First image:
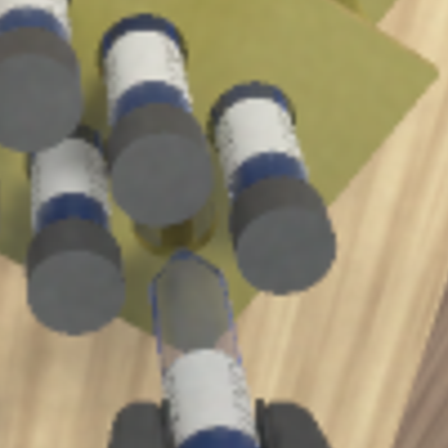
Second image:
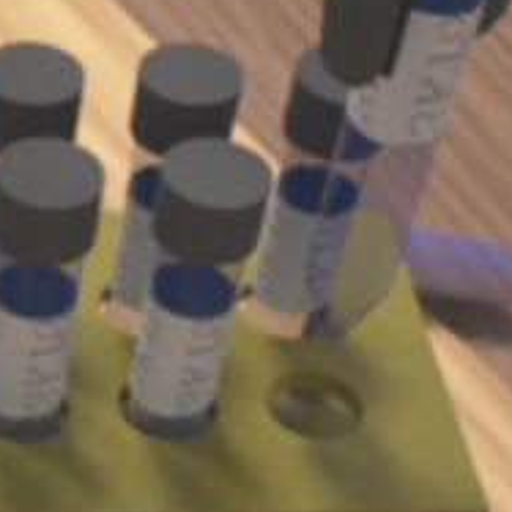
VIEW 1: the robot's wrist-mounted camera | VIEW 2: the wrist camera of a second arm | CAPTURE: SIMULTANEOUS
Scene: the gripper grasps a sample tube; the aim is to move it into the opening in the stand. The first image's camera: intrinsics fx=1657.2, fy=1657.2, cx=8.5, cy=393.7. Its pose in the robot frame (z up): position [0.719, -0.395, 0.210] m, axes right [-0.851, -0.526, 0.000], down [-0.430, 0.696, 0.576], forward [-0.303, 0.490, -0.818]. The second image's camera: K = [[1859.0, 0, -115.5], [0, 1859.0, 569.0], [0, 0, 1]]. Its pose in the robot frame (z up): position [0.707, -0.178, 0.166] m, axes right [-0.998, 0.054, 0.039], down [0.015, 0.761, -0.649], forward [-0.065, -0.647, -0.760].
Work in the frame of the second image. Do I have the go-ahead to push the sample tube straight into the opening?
Yes. It's lined up and straight, so push it straight in.
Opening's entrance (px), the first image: [174, 221]
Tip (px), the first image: [182, 256]
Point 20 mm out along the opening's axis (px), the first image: [188, 306]
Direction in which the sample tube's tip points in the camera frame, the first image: [0.00, -0.58, 0.82]
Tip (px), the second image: [330, 334]
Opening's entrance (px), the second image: [314, 404]
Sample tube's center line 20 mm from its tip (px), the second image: [377, 178]
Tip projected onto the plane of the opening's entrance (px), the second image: [311, 401]
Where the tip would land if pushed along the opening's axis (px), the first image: [175, 217]
